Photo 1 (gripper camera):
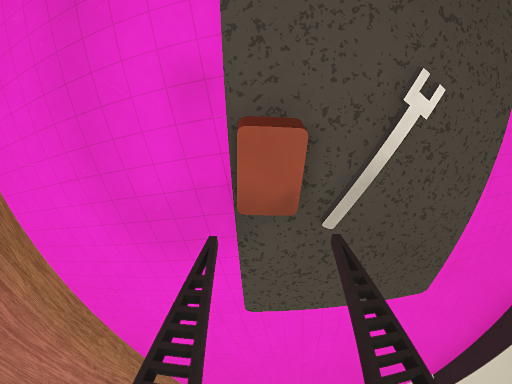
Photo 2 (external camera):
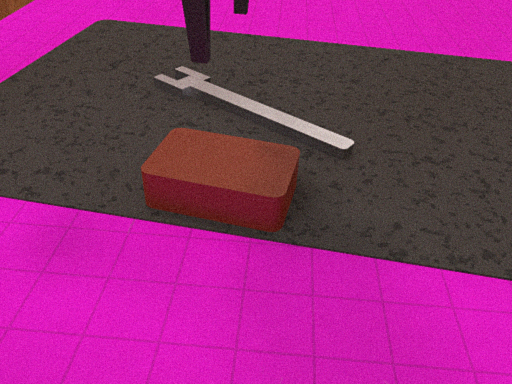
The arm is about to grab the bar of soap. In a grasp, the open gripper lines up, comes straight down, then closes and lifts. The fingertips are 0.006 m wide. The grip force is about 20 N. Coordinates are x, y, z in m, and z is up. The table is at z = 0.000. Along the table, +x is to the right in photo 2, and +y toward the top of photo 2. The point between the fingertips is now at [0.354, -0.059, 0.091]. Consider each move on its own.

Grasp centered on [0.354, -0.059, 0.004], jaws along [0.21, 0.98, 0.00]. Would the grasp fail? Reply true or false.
false

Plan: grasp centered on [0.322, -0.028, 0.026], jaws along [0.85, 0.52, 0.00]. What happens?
The fingers miss it, and close on air.

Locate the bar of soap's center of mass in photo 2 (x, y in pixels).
[223, 176]

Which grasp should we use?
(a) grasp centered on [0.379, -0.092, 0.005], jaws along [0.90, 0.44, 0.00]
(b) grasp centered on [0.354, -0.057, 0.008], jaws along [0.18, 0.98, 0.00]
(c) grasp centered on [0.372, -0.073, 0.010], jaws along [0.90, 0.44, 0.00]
(b)

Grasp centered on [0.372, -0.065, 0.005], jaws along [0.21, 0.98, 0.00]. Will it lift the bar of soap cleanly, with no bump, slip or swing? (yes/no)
yes

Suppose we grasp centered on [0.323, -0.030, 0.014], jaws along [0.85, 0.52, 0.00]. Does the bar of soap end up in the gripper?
No

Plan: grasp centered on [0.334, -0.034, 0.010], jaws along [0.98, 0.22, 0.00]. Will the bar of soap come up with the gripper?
No.

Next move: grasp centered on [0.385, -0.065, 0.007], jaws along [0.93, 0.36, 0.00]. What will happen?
A finger hits the bar of soap on the way in.

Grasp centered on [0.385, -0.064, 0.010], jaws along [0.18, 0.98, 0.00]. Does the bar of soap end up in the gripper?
Yes.

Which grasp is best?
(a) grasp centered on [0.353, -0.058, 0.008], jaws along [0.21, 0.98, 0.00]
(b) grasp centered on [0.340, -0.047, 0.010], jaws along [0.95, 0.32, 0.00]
(a)
